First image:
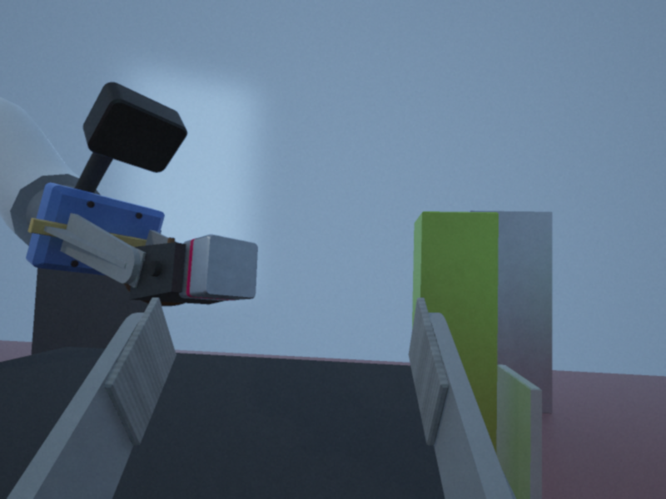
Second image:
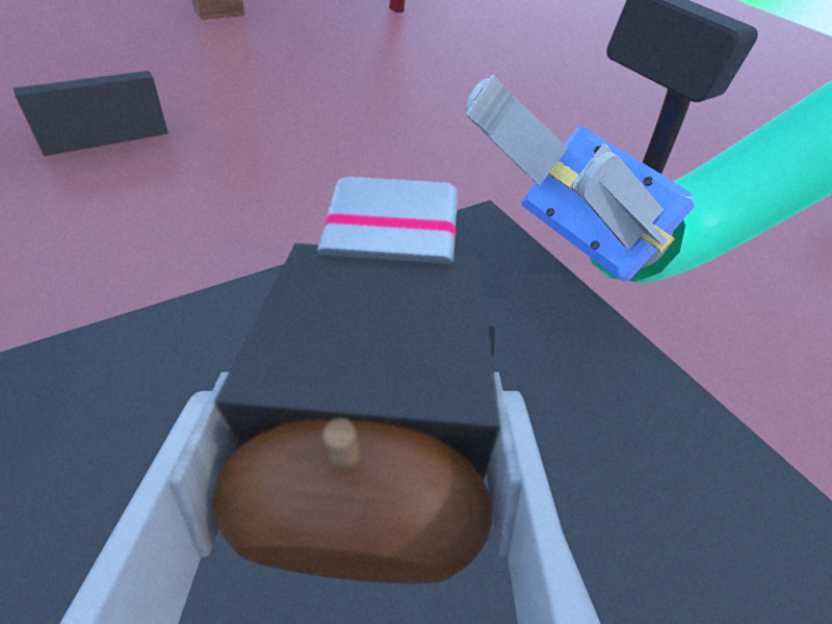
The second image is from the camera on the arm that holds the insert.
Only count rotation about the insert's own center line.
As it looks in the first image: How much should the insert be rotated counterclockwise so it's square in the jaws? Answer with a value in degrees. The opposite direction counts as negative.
0
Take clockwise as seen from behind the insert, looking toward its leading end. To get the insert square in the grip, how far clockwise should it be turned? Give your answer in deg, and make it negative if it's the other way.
0
